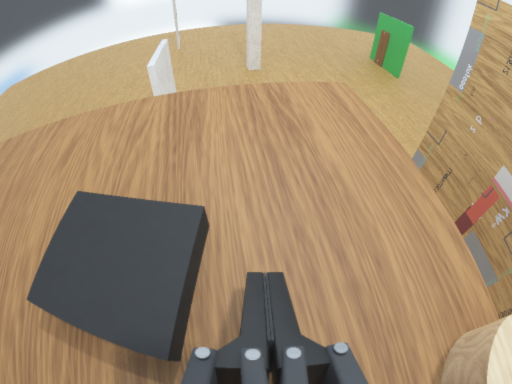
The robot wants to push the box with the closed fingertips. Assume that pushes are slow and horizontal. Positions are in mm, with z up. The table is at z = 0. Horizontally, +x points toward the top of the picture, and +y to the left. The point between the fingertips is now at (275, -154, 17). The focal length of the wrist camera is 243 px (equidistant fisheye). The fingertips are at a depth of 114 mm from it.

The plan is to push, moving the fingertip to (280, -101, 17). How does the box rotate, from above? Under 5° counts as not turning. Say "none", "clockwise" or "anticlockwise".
none

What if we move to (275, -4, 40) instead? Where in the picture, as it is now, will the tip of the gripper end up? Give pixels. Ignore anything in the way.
(16, 244)

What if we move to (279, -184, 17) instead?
(321, 279)
